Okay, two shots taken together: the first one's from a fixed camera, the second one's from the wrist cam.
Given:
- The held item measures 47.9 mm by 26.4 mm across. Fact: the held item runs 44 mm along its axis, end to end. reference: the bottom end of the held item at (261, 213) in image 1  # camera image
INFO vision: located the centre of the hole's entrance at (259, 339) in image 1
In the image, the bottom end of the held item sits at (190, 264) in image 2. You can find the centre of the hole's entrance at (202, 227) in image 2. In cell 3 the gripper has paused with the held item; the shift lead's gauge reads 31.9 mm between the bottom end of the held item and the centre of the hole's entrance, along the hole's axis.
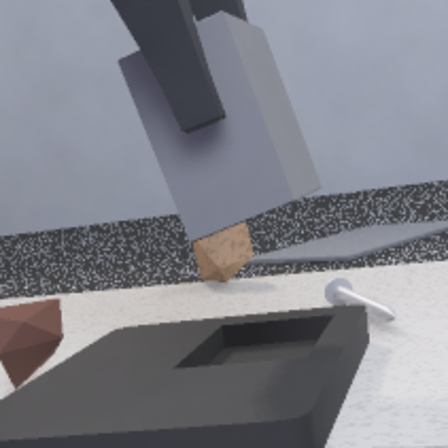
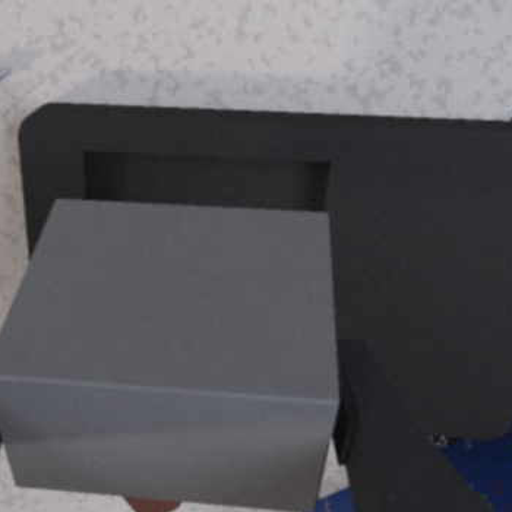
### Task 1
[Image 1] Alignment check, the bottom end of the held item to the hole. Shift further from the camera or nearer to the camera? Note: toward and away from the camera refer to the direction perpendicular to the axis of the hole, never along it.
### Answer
further

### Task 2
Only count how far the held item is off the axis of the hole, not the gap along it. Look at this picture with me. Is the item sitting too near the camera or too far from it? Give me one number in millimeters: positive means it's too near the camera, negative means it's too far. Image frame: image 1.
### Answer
+1 mm

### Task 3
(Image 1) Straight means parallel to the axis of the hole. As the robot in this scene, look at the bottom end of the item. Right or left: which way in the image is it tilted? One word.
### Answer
right

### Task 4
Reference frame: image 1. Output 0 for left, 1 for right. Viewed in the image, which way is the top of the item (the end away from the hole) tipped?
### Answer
0
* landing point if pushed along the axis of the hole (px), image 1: (276, 338)
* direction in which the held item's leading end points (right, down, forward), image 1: [0.37, 0.91, 0.18]
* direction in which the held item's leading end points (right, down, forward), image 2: [0.12, -0.70, 0.71]

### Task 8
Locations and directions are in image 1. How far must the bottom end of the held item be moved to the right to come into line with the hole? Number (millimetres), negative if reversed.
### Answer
-4

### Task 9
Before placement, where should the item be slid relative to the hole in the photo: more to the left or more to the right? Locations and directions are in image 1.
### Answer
It should be slid more to the left.
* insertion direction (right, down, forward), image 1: [0.14, 0.96, 0.25]

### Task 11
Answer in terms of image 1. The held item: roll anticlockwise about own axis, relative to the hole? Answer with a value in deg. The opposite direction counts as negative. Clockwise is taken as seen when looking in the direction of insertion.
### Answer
0

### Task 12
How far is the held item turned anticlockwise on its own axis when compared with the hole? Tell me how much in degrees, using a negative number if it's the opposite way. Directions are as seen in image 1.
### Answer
0

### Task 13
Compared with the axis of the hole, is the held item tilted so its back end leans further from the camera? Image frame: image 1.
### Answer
yes

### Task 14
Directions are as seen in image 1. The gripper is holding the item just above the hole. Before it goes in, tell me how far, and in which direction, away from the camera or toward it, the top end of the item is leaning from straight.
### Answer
3 degrees, away from the camera
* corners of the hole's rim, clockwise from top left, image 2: (82, 150), (330, 162), (313, 299), (89, 284)
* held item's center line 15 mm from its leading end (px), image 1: (239, 156)
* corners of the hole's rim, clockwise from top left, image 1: (171, 369), (221, 325), (334, 314), (306, 357)
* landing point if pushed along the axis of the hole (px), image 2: (203, 208)
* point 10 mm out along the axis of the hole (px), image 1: (254, 301)
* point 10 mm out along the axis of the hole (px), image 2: (198, 243)
